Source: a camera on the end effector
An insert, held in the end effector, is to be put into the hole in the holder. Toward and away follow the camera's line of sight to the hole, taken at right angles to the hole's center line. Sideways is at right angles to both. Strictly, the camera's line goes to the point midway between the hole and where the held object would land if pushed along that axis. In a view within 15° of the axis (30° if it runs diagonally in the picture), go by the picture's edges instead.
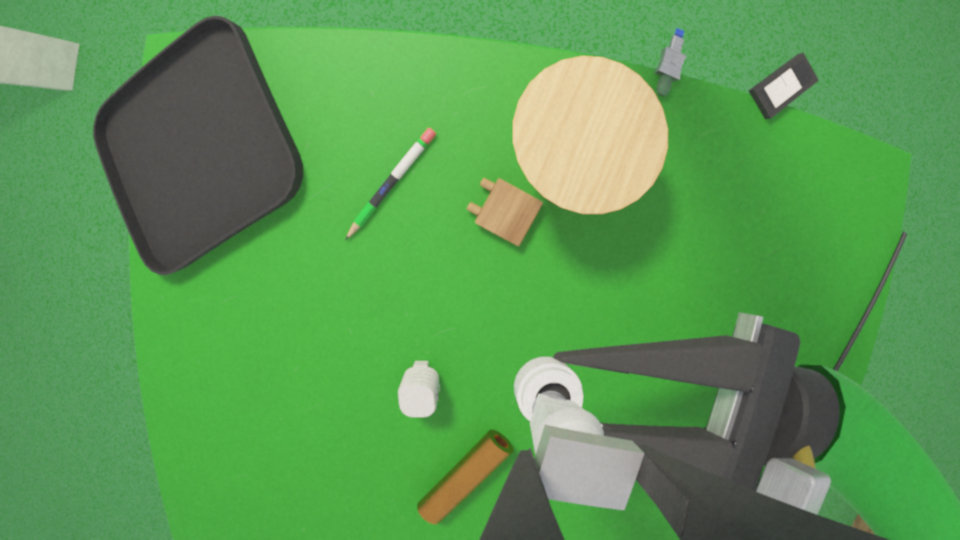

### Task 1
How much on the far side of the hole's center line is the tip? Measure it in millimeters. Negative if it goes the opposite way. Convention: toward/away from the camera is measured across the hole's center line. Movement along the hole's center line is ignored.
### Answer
0.0
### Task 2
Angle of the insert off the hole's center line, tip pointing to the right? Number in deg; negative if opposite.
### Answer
0
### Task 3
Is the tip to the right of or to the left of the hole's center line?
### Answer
Left
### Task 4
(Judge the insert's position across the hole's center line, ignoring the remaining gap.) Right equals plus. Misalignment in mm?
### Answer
-2.9 mm
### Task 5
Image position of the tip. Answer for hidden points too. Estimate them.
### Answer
(549, 408)
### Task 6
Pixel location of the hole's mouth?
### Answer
(553, 399)
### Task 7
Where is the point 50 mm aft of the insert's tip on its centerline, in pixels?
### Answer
(575, 452)
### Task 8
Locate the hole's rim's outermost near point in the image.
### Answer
(544, 385)
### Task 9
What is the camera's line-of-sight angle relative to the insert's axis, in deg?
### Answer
19°
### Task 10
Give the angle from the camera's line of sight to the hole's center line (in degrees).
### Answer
18°
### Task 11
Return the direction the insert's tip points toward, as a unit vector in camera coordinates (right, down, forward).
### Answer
[-0.02, 0.00, 1.00]
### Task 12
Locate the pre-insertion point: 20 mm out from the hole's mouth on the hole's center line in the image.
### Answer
(561, 413)
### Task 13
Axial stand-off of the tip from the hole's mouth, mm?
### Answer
6.8 mm
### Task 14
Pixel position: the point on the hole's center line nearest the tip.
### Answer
(555, 404)
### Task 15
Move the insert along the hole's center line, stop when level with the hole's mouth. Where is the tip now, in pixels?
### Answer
(547, 403)
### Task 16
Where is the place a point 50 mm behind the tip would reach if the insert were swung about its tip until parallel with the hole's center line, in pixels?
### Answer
(575, 452)
